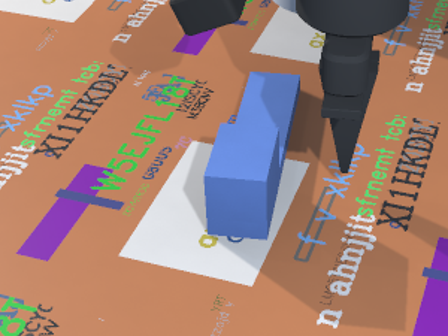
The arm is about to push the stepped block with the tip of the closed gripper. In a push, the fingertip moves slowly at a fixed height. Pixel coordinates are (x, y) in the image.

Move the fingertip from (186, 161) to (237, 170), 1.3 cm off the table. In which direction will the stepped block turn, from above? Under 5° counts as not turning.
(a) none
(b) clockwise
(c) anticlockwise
c

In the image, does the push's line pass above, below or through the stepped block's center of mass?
Below it

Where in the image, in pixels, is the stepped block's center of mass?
(251, 158)

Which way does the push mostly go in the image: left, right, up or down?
right
